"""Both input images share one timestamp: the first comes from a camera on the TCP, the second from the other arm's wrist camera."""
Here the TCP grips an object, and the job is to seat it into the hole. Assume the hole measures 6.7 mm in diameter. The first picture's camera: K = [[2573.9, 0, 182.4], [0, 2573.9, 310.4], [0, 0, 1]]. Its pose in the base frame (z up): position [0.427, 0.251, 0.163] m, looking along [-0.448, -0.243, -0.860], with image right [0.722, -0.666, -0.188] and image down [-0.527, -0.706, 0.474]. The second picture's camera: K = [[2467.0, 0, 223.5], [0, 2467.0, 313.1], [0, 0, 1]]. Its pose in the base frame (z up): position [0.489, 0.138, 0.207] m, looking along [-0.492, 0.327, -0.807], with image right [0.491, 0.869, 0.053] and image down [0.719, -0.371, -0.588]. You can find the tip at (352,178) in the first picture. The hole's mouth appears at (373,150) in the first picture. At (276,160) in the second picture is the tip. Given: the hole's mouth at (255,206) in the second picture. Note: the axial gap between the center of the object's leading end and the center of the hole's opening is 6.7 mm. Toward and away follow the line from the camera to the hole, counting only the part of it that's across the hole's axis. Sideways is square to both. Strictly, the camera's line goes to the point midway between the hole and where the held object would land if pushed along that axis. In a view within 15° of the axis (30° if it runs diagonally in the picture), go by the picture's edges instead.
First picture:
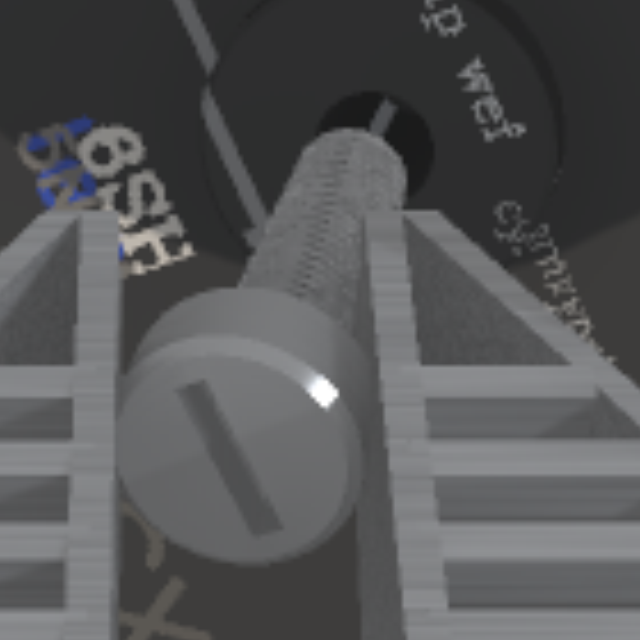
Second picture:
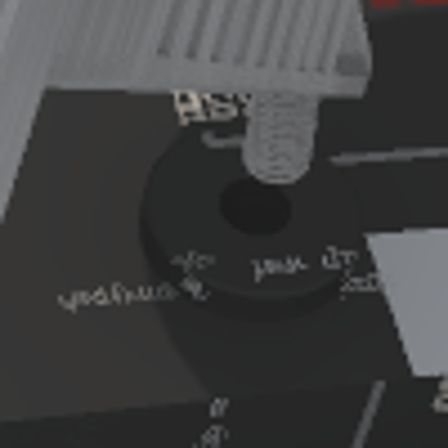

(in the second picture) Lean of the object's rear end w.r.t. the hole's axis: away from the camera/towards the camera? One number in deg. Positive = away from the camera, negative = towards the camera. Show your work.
Tip at (276,160)
10 mm back along its center line: (287,79)
If it were straight, that would be at (297,82)
The difference has a component of 0.1 px away from the camera
At about 8.61 px/mm, that's 0.1 / 8.61 = 0.0 mm
Its rear end leans asin(0.0 / 10) = 0° that way
Final answer: 0

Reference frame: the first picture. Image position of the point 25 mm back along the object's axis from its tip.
(249,413)

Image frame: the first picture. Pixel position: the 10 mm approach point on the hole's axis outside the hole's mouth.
(340,212)

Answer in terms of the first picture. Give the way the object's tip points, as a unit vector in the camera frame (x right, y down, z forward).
[0.24, -0.46, 0.86]

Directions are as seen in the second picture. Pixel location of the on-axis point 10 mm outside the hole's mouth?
(275,132)

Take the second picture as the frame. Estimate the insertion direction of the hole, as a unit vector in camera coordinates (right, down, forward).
[-0.16, 0.60, 0.78]

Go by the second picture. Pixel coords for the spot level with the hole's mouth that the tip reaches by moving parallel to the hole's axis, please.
(263,208)

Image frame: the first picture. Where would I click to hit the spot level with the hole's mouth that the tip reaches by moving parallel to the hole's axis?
(374,137)

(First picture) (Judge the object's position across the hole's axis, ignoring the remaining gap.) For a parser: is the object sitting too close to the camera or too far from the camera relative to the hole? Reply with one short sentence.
It is too close to the camera.

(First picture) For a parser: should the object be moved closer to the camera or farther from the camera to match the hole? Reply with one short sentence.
It should be moved farther from the camera.
